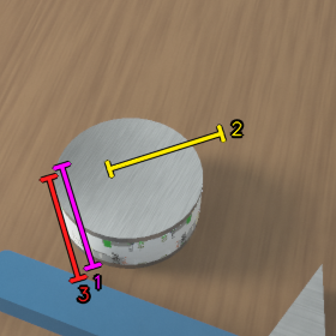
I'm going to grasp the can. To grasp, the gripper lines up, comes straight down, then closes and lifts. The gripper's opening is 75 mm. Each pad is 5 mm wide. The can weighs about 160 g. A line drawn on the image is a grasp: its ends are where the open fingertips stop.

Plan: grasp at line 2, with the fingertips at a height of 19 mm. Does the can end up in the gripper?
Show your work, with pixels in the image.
Open fingertips: (109, 169) and (221, 133)
Way in: a finger hits the can at (108, 156).
Answer: No.
